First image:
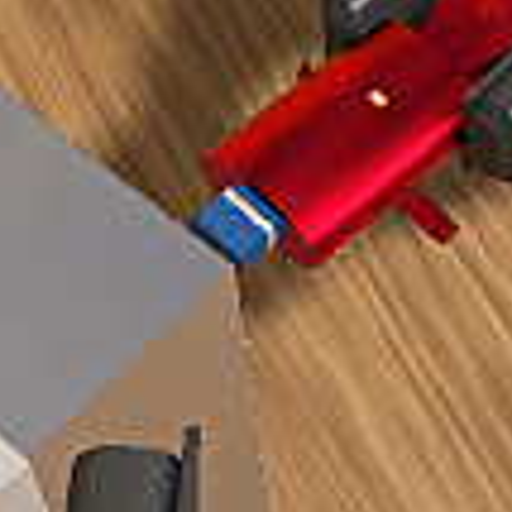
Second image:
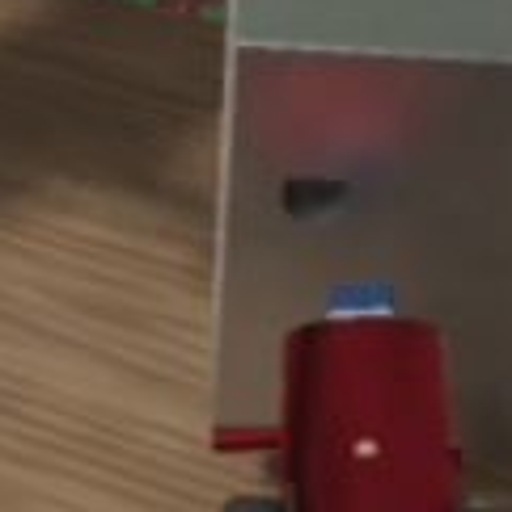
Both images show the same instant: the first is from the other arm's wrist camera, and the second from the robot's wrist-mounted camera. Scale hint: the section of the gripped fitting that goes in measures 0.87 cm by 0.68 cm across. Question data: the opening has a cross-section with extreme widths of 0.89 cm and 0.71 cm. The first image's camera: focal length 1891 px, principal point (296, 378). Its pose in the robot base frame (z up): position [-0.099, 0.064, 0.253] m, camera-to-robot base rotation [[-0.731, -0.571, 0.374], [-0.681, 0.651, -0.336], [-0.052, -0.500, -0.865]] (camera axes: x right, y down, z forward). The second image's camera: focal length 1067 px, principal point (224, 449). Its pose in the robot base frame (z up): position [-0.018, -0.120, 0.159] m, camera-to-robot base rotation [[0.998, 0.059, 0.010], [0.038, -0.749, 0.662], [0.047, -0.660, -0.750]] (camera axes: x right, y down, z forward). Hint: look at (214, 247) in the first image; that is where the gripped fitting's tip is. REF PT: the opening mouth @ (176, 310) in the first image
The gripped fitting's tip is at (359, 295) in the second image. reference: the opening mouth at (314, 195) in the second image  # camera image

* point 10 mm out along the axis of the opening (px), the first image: (238, 253)
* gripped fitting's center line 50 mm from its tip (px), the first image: (488, 27)
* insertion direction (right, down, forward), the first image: [-0.68, 0.65, -0.34]
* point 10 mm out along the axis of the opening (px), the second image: (316, 242)
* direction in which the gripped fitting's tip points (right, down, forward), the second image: [0.04, -0.81, 0.58]
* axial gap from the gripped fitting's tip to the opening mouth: 11.6 mm
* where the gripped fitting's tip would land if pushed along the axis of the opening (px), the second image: (355, 240)
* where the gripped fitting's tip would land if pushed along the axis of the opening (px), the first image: (143, 311)

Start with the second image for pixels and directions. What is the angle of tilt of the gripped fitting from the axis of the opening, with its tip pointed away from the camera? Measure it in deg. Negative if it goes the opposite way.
-6

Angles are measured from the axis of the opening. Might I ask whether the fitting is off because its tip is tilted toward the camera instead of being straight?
Yes

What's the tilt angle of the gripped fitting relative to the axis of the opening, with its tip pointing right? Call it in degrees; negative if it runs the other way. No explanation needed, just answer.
1

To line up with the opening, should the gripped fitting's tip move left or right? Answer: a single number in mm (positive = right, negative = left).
-5.1

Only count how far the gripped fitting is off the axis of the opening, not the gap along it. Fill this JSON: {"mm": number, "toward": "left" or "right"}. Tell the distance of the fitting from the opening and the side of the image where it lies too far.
{"mm": 5.1, "toward": "right"}

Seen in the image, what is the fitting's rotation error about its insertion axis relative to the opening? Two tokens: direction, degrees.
anticlockwise 9

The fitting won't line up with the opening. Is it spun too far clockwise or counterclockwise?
It's spun 9° too far counterclockwise.

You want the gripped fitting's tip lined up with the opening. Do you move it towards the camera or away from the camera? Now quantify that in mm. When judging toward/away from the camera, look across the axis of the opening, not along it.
towards, 7.7 mm
